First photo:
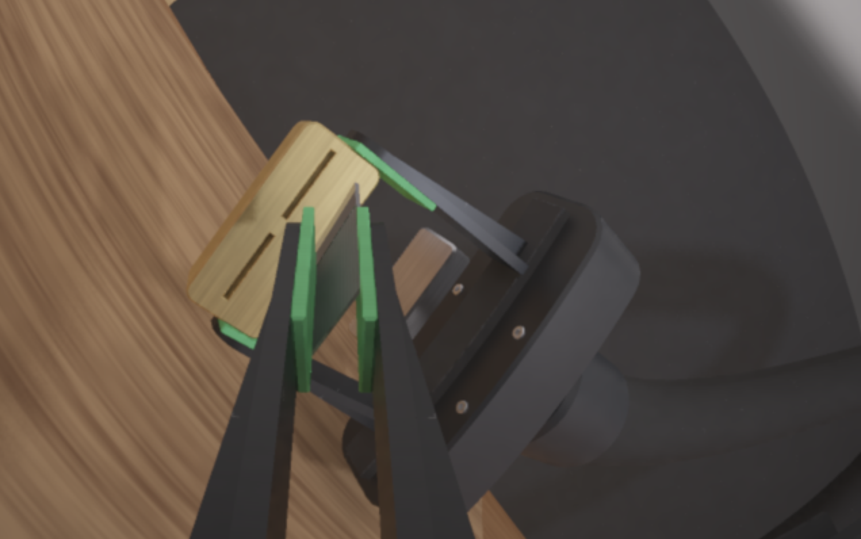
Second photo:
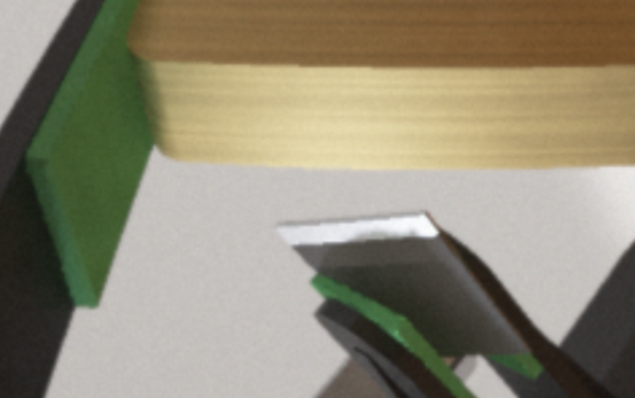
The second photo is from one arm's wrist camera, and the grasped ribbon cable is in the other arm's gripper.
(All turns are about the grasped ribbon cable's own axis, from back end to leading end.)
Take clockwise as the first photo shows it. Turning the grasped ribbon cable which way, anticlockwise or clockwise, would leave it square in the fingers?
Anticlockwise
